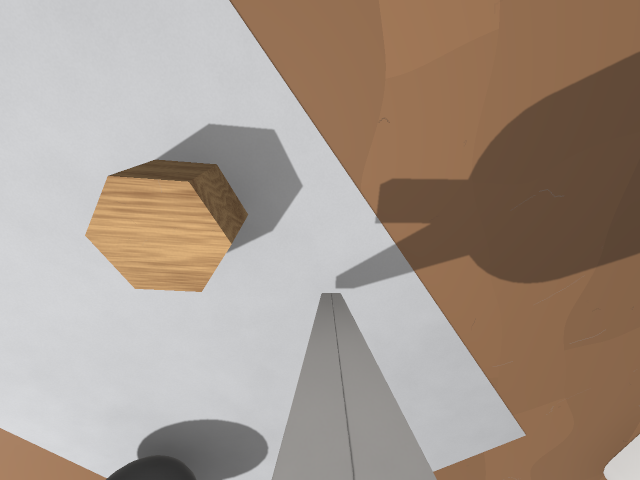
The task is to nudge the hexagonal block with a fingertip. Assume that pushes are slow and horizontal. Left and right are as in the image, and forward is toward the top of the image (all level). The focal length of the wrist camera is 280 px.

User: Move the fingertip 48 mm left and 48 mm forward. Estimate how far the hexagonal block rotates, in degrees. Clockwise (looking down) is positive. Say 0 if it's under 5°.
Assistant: -38
